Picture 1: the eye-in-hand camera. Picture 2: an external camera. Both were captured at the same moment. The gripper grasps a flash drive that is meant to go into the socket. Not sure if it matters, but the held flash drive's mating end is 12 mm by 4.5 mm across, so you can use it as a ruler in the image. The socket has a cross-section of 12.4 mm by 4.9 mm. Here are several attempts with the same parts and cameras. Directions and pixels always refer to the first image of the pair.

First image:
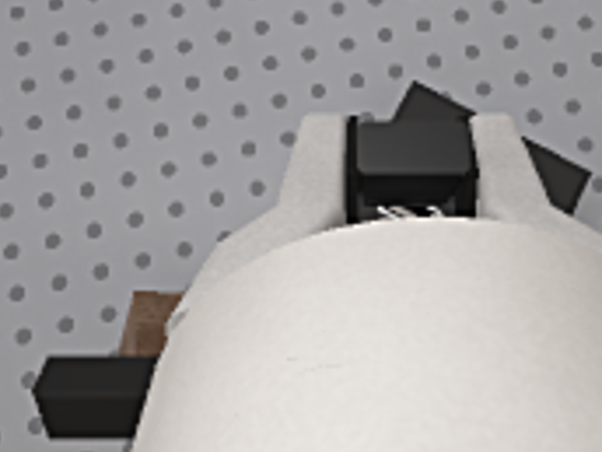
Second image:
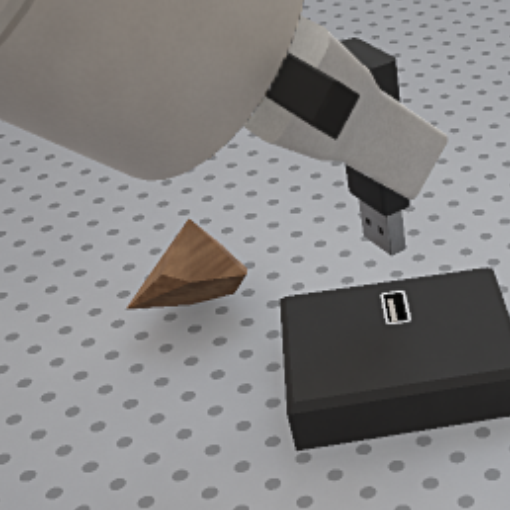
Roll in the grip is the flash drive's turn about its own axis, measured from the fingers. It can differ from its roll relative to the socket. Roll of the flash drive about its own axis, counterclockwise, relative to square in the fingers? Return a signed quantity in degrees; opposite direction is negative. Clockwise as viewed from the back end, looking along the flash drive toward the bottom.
0

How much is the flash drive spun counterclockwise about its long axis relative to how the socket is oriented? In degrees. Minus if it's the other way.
+29
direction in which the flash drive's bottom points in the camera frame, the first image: [0.00, 0.25, 0.97]

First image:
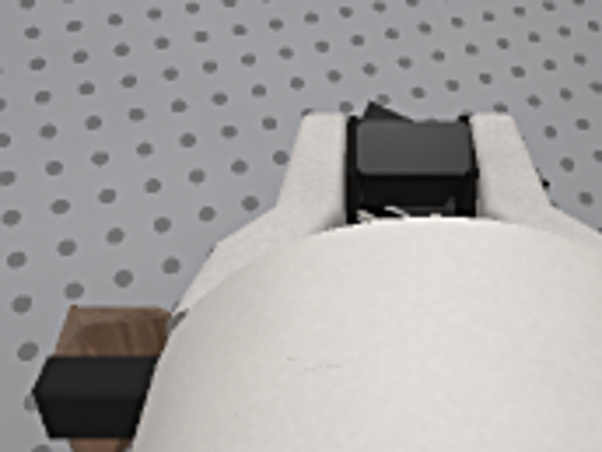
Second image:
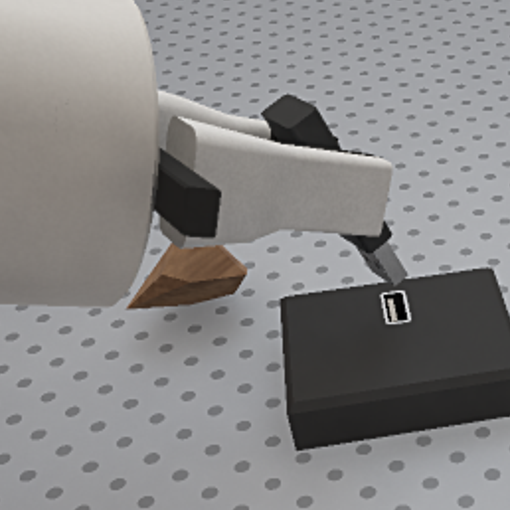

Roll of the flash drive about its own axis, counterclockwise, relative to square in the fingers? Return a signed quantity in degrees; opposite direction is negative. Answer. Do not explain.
0

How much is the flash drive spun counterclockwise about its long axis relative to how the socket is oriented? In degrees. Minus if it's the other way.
+25
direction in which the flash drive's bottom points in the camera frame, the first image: [0.00, 0.25, 0.97]

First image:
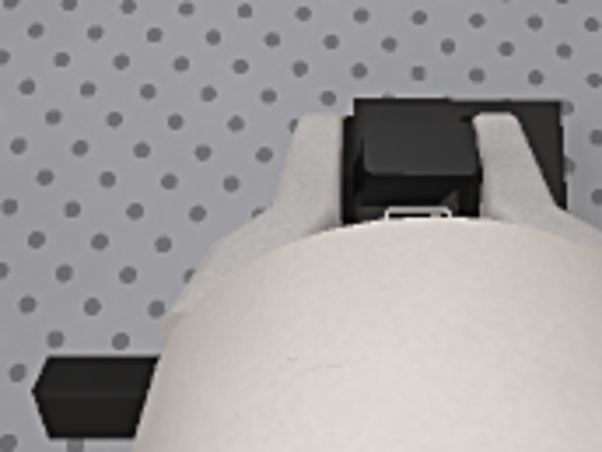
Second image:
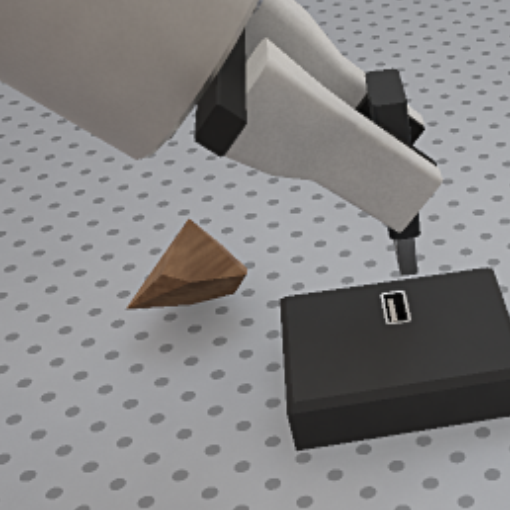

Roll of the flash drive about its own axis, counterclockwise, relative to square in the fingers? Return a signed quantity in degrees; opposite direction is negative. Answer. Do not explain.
0

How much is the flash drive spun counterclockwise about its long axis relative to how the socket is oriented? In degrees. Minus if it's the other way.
0
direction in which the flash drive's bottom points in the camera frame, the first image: [-0.07, 0.25, 0.97]

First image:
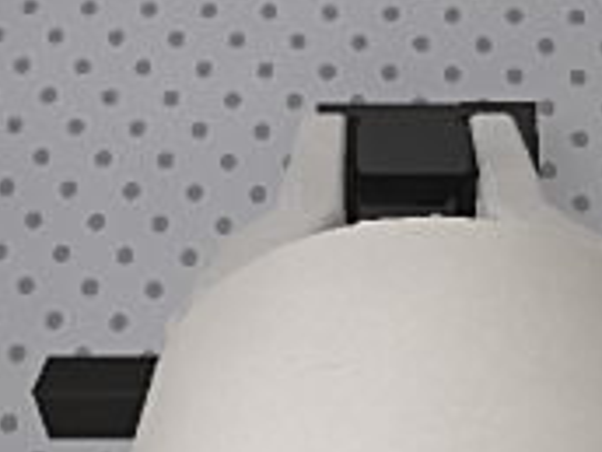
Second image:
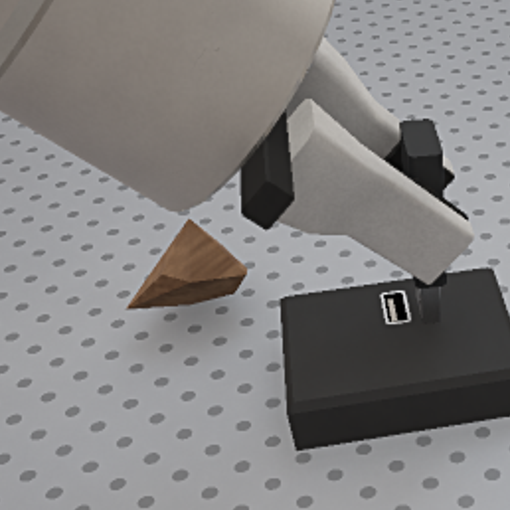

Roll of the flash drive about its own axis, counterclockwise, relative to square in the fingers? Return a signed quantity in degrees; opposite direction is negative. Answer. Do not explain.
0

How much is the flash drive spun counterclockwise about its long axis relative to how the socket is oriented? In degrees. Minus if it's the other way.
0
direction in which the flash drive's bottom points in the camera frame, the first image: [0.00, 0.25, 0.97]
